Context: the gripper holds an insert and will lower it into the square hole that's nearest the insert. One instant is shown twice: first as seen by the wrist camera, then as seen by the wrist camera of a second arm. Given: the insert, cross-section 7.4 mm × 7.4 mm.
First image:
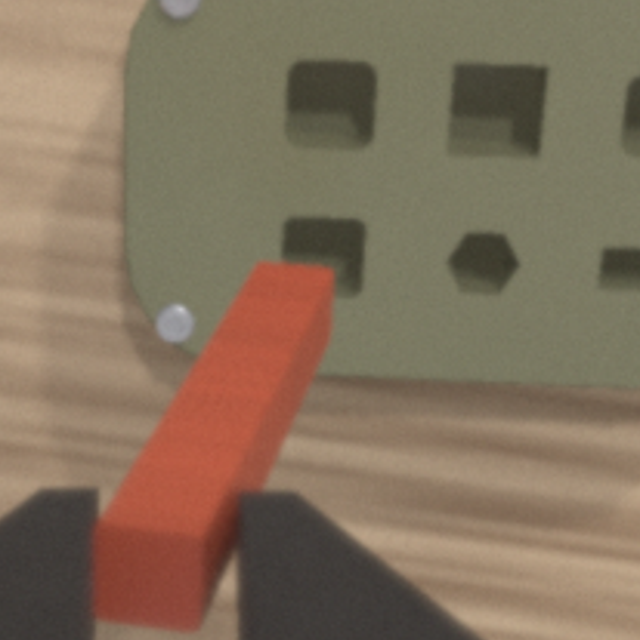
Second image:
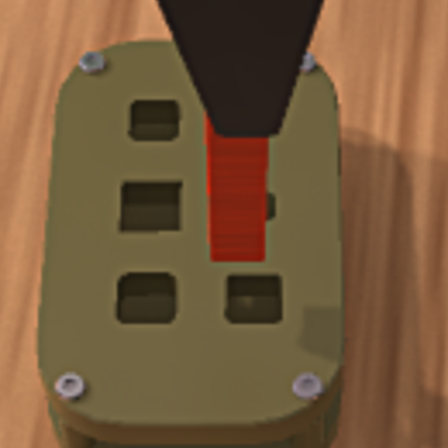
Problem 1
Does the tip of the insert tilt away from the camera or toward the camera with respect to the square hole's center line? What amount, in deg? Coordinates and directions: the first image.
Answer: 1 degree toward
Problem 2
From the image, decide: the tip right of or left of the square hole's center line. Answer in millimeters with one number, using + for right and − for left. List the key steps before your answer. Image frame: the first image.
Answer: Tip at (292, 302), square hole at (322, 257)
Gap along the axis ≈ 20.2 mm
Pushed straight in, it lands at (296, 237)
Its miss has a component of 26.9 px left
Scale that way ≈ 9.91 px/mm
Offset = 26.9 / 9.91 = 2.7 mm
Final answer: -2.7
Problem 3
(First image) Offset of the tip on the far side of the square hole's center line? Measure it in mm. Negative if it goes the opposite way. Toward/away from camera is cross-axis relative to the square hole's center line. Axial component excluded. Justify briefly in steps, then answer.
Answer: The first image: tip at (292, 302), square hole at (322, 257)
The second image: tip at (237, 237), square hole at (254, 298)
Let g be the gap along the axis, d the offset away from the first image's camera, and s the offset to the right in the first image
s ≈ -2.7 mm
In the first image it looks 4.1 mm out along the axis: 0.3 g + 0.95 d + 0.02 s = 4.1
In the second image it looks 8.2 mm out along the axis: 0.52 g - 0.01 d + 0.85 s = 8.2
Solving: g = 20.1 mm, d = -2.0 mm
Final answer: -2.0
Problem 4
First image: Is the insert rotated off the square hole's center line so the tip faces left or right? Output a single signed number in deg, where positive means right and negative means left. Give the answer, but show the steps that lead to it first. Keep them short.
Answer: Tip at (292, 302)
50 mm back along its center line: (162, 550)
If it were straight, that would be at (278, 548)
The difference has a component of 116.4 px left
At about 14.88 px/mm, that's 116.4 / 14.88 = 7.8 mm
Its rear end leans asin(7.8 / 50) = 9° that way, so its tip points right
Final answer: 9
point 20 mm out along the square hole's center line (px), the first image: (321, 324)
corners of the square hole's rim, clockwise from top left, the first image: (283, 215), (367, 219), (362, 298), (279, 295)
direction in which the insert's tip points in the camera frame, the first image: [0.22, -0.44, 0.87]
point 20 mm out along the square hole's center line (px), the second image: (252, 221)
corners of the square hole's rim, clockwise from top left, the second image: (225, 273), (283, 273), (283, 323), (224, 323)
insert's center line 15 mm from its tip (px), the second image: (237, 188)
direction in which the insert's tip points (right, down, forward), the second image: [-0.01, 0.41, 0.91]
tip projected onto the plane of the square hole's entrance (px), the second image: (239, 314)
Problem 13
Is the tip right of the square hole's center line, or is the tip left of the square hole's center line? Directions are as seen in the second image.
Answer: left
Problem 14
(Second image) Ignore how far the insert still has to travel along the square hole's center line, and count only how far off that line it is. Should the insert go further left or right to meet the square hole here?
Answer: right
